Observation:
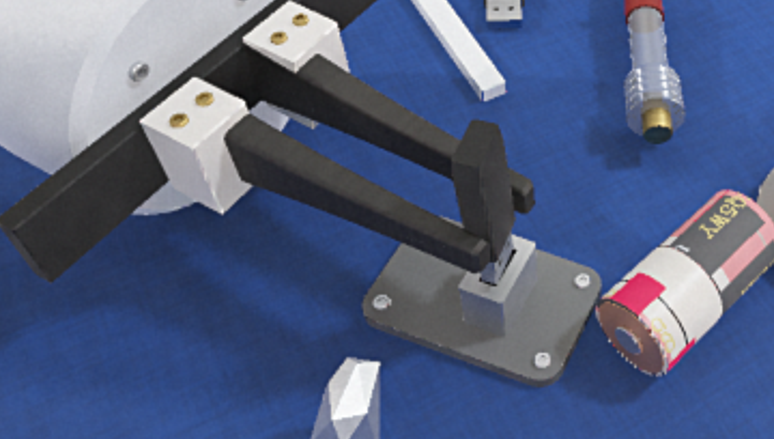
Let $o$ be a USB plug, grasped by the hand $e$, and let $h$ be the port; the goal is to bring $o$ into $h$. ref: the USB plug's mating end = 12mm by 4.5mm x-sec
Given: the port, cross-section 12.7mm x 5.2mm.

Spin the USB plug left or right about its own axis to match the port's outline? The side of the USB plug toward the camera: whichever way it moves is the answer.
Left
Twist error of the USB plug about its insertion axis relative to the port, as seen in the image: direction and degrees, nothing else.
counterclockwise 5.9°
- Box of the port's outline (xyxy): [477, 243, 517, 287]
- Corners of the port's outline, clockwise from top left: (500, 243), (517, 249), (495, 287), (477, 280)
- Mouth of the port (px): (498, 265)
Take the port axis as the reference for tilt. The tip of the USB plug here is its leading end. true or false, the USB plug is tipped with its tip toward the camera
false
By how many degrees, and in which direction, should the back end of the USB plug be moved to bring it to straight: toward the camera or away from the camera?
1.9°, away from the camera
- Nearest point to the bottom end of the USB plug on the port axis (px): (497, 258)
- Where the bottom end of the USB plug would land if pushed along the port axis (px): (498, 270)
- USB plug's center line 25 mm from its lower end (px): (487, 208)
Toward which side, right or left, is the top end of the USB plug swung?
left
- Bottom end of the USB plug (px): (497, 263)
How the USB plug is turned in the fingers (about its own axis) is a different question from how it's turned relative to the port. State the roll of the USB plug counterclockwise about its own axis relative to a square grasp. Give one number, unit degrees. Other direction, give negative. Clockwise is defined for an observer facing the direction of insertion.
13.9
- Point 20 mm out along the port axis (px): (493, 220)
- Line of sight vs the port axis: 34.0 degrees
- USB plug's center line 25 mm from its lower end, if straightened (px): (492, 205)
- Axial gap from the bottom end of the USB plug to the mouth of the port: 3 mm
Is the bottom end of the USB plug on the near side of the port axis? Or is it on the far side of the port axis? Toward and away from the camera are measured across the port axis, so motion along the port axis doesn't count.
Near side
